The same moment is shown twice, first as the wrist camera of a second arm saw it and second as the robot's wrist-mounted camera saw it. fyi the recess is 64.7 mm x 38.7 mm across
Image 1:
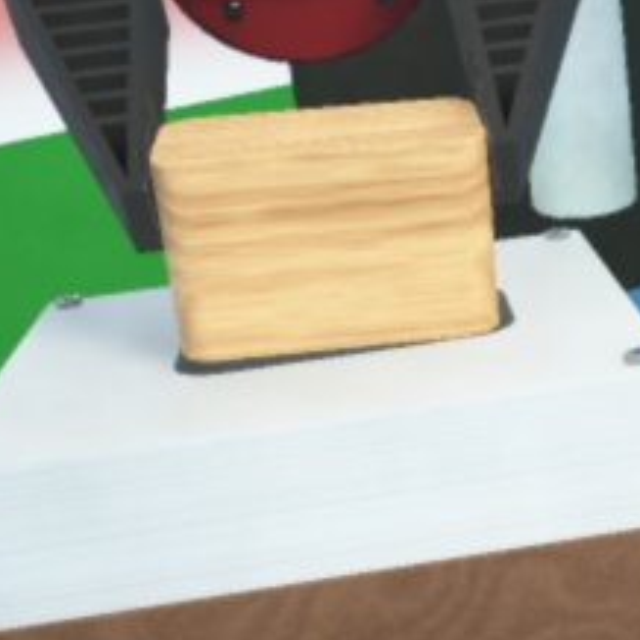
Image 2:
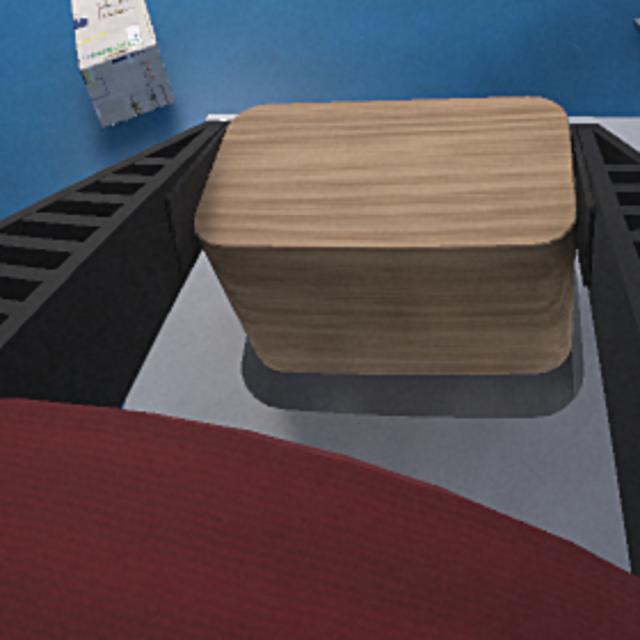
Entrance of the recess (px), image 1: (346, 328)
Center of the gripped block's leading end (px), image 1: (341, 317)
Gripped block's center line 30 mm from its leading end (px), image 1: (323, 163)
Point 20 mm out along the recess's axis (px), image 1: (329, 227)
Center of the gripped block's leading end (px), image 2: (413, 301)
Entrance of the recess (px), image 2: (411, 322)
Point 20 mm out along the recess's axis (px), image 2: (400, 269)
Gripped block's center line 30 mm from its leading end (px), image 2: (389, 194)
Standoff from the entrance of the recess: 3.1 mm
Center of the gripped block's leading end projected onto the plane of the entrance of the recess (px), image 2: (414, 309)
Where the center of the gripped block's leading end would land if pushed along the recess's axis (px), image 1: (344, 332)

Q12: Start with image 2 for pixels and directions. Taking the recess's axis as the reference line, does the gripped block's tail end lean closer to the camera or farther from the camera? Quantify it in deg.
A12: Farther, 7 deg

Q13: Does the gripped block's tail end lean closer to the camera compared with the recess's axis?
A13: No

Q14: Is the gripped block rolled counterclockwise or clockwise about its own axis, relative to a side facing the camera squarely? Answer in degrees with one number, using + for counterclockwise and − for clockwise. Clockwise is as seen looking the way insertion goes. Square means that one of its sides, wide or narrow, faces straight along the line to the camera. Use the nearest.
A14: -15

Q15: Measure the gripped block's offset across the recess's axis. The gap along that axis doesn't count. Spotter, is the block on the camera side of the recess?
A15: No

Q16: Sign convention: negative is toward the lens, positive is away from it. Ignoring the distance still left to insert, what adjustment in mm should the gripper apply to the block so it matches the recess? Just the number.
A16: -2.8

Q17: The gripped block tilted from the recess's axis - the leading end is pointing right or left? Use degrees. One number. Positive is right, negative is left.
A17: 1

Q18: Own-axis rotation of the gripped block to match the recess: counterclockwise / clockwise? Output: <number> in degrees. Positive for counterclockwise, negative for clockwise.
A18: 0

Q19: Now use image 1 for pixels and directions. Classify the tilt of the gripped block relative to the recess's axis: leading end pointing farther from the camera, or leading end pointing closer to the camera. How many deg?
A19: Farther, 6 deg

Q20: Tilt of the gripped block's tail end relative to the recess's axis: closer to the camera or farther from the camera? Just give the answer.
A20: Closer
